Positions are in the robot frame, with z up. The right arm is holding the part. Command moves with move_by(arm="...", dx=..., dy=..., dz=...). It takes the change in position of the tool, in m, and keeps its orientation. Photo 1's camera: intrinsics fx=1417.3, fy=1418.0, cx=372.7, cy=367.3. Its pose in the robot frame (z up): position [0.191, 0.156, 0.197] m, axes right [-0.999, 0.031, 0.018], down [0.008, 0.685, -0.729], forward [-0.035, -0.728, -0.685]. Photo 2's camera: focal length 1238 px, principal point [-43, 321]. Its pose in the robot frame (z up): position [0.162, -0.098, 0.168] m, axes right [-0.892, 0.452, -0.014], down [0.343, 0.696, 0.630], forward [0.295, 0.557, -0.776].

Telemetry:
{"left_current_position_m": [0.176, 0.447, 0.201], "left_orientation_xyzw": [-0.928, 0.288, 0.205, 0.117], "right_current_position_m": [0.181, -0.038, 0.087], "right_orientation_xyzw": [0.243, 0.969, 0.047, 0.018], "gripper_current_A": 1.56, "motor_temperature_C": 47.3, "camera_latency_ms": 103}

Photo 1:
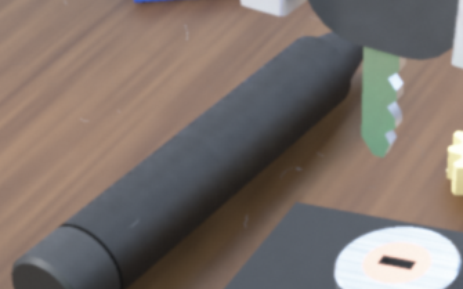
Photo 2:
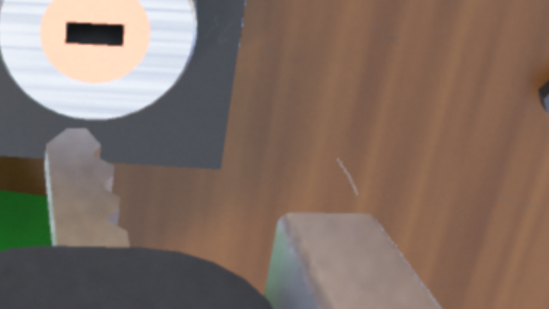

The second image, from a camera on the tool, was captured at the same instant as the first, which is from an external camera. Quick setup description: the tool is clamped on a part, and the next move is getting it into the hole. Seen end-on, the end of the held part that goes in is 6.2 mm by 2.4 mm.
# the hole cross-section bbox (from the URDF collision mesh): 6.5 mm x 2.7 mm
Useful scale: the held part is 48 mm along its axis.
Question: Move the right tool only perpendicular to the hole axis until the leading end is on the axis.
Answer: move_by(arm="right", dx=-0.001, dy=0.000, dz=0.000)
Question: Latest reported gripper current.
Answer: 1.56 A
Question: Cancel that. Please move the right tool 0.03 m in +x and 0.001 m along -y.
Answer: move_by(arm="right", dx=0.030, dy=-0.001, dz=0.000)
